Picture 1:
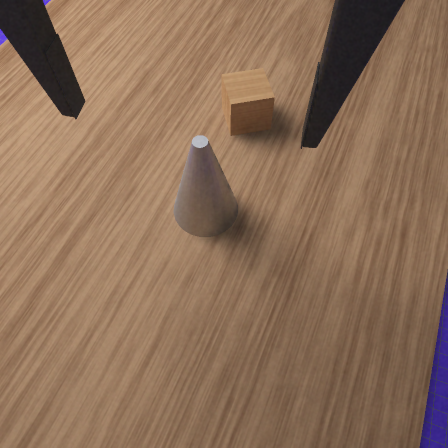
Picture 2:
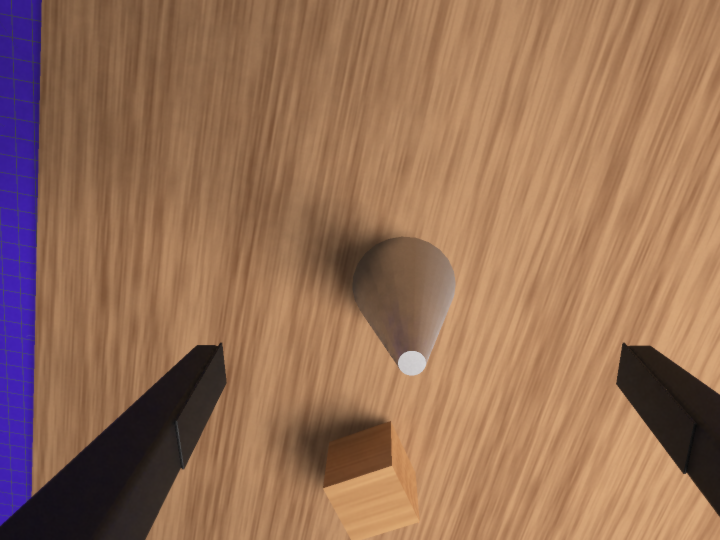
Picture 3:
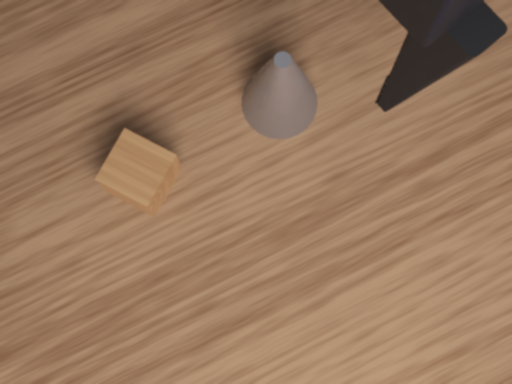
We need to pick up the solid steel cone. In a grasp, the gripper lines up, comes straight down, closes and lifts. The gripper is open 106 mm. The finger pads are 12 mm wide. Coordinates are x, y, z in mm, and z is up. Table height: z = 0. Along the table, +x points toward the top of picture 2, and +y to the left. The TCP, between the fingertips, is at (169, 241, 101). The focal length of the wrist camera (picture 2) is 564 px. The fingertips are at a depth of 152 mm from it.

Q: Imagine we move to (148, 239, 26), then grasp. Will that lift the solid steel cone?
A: Yes.

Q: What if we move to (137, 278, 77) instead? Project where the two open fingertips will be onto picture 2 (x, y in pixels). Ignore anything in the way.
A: (141, 409) and (460, 411)

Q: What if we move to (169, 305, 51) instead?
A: (87, 291) and (381, 290)
